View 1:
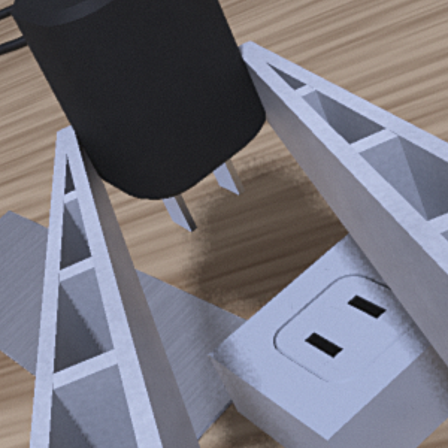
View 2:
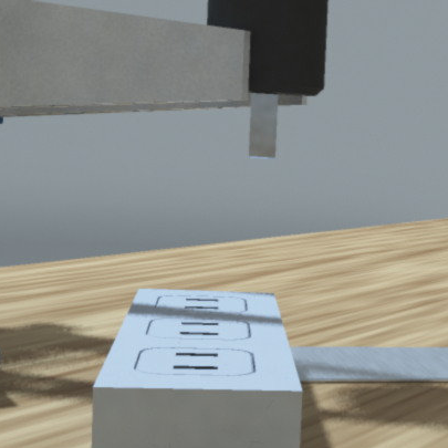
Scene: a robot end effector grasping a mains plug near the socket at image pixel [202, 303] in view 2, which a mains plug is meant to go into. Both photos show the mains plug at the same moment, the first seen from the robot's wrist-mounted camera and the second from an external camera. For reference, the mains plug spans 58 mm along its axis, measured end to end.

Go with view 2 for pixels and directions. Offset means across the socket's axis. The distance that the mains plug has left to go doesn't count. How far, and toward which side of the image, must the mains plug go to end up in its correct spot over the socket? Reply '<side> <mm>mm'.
left 13mm
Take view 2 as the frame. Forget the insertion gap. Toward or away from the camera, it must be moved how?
Toward the camera
